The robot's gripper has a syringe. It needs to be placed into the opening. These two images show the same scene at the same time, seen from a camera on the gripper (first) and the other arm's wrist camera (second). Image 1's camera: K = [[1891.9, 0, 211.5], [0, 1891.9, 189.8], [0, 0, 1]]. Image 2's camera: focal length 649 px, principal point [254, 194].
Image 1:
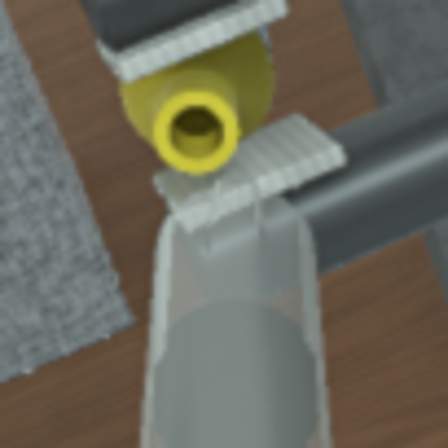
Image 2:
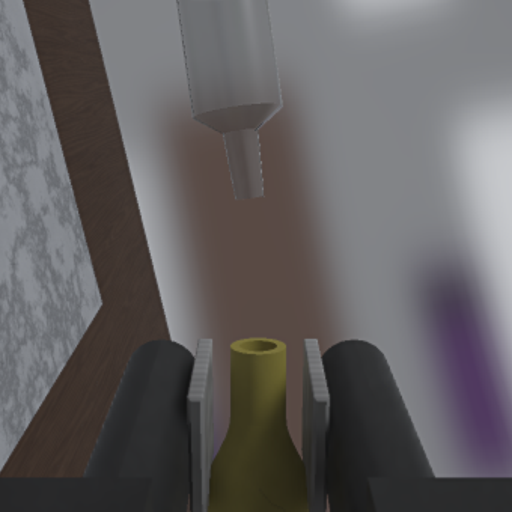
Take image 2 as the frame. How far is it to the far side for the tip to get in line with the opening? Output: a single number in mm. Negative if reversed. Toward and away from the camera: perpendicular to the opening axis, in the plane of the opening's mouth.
4

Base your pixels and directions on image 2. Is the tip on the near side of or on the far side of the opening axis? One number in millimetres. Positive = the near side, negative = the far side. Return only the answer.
4

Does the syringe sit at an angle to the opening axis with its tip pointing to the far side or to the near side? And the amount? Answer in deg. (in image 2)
4° to the near side

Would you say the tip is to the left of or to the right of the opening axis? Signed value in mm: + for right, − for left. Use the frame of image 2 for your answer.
-1
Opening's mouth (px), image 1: [196, 132]
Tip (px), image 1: [235, 193]
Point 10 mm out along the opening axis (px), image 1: [196, 155]
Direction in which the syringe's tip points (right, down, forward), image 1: [0.01, -0.42, 0.91]
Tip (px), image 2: [249, 198]
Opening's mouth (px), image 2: [258, 345]
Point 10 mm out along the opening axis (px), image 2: [258, 285]
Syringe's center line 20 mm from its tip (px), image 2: [231, 71]
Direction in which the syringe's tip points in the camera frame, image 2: [0.14, 0.99, -0.02]
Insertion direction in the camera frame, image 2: [0.00, 1.00, 0.06]
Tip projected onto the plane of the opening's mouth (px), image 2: [249, 352]
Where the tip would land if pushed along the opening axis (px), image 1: [232, 132]
